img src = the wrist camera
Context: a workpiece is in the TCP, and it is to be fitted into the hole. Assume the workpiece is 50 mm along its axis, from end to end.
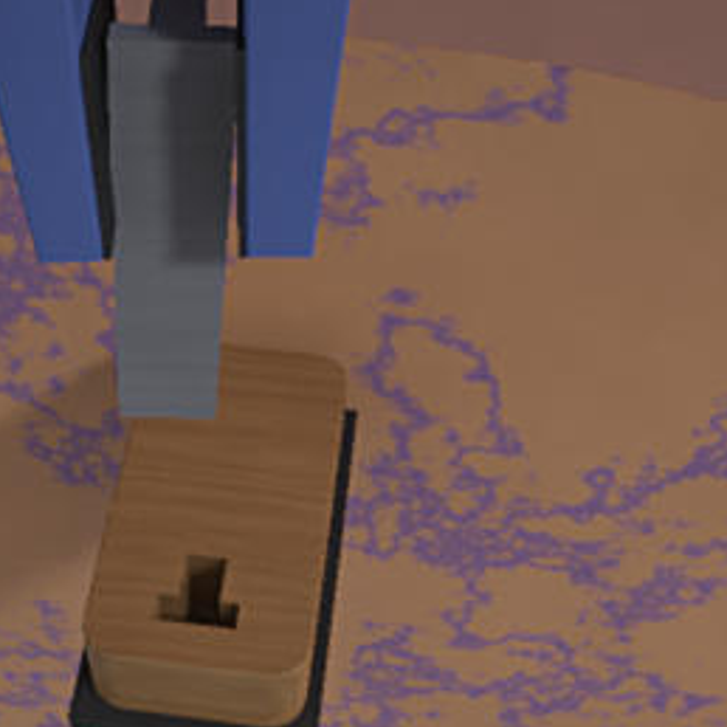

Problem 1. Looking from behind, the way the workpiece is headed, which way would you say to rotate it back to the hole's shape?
Clockwise.
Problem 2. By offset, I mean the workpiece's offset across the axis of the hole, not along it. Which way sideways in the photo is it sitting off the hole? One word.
left
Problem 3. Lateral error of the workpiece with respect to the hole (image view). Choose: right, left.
Left
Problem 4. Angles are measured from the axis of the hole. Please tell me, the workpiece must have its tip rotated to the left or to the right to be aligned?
To the right.
